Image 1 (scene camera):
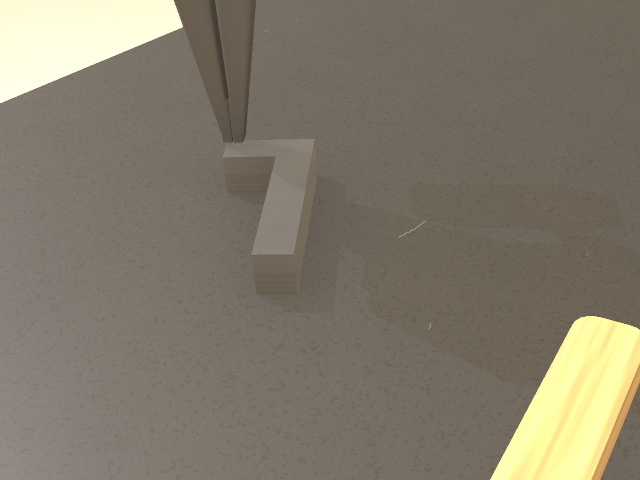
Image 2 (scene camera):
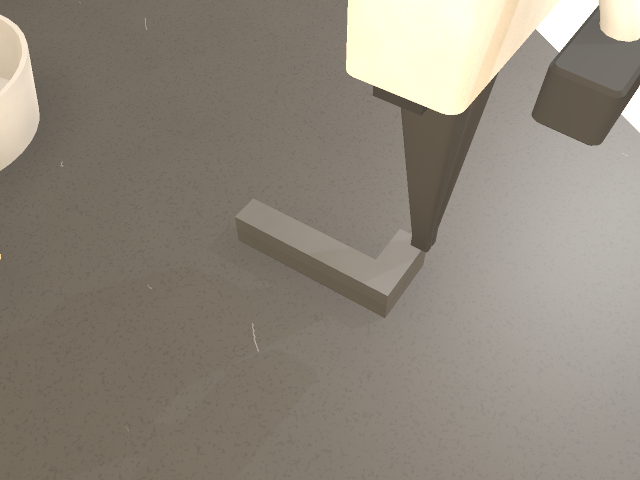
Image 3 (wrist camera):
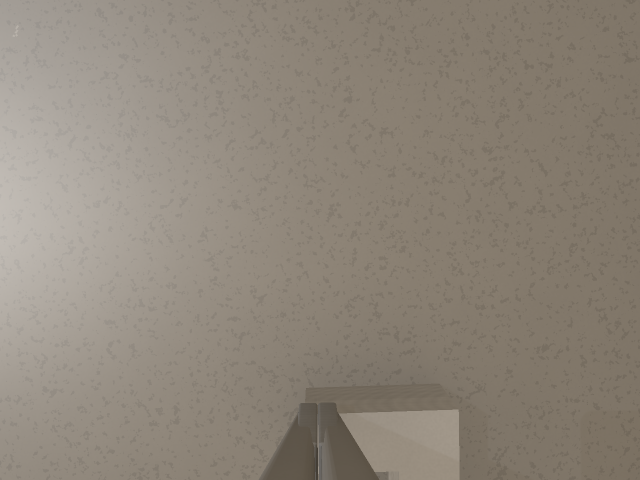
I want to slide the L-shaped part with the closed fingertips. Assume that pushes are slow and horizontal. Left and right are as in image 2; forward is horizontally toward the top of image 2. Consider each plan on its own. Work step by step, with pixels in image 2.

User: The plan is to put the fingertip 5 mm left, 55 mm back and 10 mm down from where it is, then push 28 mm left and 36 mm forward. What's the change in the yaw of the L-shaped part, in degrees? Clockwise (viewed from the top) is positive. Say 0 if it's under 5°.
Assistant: Center of mass: (334, 257)
Path: (421, 340) to (363, 283)
The line of the push goes through the center of mass.
That leaves almost no lever to turn it.
Answer: 0

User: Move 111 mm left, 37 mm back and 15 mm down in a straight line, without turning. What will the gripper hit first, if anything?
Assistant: Path of the gripper's tip: (423, 243) to (214, 315)
Height above the table: 22 mm to 8 mm
After 15 mm, a finger hits the L-shaped part at (385, 253).
Answer: The L-shaped part

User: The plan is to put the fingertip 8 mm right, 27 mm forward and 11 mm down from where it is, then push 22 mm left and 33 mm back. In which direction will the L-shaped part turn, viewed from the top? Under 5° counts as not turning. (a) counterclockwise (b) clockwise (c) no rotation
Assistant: Center of mass: (334, 257)
Path: (431, 220) to (397, 264)
Looking along the push, its line passes 32 mm left of the center of mass.
Pushing on the left turns it clockwise.
Answer: b

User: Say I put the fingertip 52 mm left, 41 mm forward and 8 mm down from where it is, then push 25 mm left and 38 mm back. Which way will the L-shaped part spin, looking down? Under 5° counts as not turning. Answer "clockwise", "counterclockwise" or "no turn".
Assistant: Center of mass: (334, 257)
Path: (326, 198) to (280, 248)
Looking along the push, its line passes 26 mm right of the center of mass.
Pushing on the right turns it counterclockwise.
Answer: counterclockwise

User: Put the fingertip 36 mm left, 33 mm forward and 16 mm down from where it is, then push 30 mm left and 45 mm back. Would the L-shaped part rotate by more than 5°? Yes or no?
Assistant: Center of mass: (334, 257)
Path: (353, 217) to (300, 279)
Looking along the push, its line passes 9 mm right of the center of mass.
Pushing on the right turns it counterclockwise.
Answer: Yes

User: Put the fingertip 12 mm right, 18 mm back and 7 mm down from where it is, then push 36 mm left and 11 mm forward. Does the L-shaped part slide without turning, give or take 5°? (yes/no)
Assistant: Center of mass: (334, 257)
Path: (447, 277) to (379, 261)
The line of the push goes through the center of mass.
That leaves almost no lever to turn it.
Answer: yes

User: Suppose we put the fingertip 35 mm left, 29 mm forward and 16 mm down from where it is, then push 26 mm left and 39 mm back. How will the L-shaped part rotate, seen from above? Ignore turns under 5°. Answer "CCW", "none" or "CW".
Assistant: Center of mass: (334, 257)
Path: (354, 222) to (310, 275)
Looking along the push, its line passes 6 mm right of the center of mass.
Pushing on the right turns it counterclockwise.
Answer: CCW
